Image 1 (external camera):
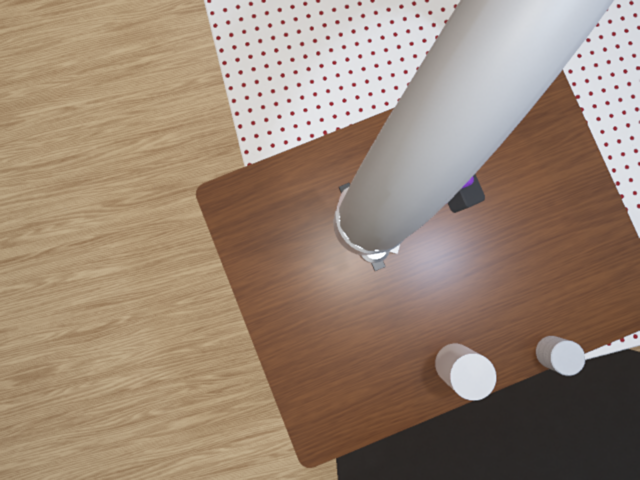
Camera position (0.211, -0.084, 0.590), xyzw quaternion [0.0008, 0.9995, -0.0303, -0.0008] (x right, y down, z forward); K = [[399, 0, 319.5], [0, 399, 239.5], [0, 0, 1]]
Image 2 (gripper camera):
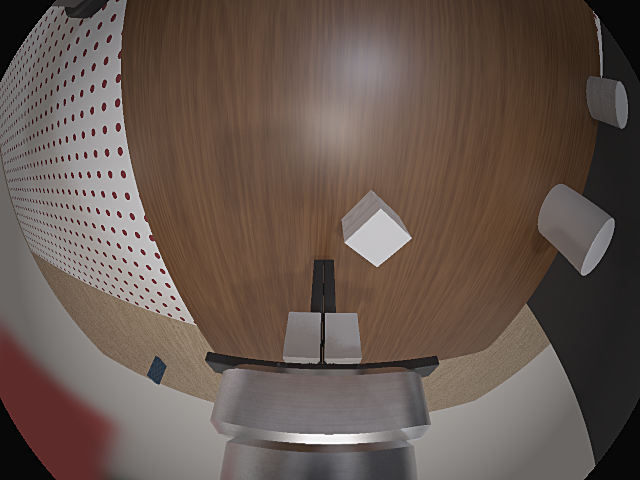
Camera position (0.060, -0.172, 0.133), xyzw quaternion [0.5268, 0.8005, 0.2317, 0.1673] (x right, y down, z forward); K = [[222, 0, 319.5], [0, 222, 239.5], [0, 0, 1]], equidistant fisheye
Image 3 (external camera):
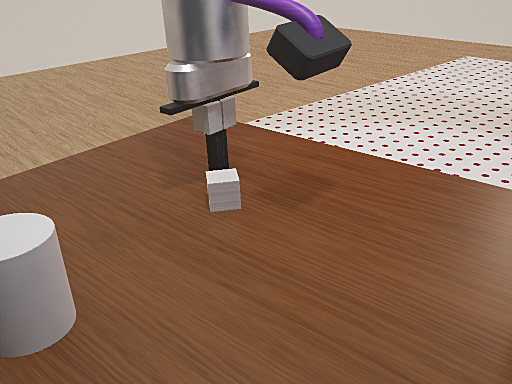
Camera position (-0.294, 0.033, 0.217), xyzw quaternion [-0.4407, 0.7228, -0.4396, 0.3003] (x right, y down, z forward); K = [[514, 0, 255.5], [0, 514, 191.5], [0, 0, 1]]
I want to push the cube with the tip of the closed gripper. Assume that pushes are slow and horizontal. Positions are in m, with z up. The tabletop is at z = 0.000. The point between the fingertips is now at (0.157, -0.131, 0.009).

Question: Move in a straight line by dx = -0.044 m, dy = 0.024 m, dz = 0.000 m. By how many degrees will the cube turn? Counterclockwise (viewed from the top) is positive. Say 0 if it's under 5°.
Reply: 43

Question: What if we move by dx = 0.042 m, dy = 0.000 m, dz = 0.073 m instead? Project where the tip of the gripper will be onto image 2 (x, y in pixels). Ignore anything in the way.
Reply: (296, 383)

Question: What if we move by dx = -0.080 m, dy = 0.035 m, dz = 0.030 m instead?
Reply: (446, 215)

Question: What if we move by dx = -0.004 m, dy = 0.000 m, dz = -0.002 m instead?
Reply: (326, 262)
